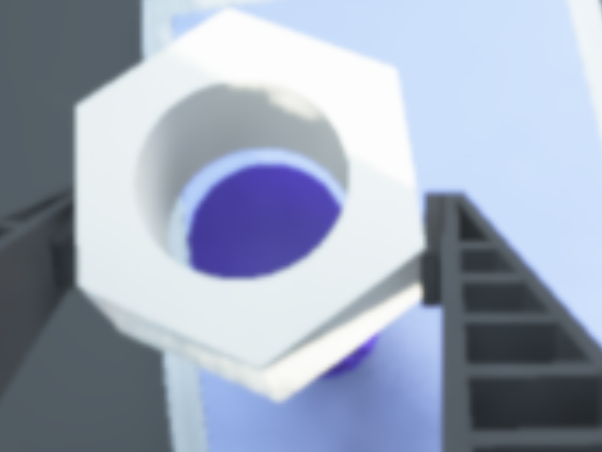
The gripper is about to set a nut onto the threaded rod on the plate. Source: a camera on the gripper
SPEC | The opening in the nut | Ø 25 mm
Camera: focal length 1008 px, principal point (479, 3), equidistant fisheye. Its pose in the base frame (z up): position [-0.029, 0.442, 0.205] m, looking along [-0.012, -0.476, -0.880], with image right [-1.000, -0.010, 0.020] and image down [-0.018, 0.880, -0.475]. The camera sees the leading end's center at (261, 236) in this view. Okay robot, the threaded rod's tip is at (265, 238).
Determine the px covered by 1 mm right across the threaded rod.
7.0
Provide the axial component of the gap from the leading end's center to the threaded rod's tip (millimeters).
8.3 mm
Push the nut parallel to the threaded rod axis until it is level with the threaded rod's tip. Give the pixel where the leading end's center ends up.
(272, 251)
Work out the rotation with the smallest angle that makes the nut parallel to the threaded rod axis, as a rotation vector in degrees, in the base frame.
[-4, 4, 0]
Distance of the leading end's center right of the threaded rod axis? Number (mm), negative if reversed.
1.0
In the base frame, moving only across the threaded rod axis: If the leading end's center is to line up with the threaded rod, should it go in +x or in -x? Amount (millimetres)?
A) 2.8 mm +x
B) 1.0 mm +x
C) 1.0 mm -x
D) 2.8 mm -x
B
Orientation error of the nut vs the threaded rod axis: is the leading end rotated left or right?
Left
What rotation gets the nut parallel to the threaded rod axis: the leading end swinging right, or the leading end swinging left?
Right
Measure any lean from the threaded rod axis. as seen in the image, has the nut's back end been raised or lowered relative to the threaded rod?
it's been raised.
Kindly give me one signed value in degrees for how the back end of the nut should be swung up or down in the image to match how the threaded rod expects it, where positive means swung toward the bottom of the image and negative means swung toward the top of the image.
+4°
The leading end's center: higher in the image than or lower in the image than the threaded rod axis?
Lower
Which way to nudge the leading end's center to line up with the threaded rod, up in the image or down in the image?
Up
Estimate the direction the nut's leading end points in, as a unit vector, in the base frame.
[0.06, 0.08, -1.00]
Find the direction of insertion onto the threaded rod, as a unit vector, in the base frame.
[0.00, 0.00, -1.00]
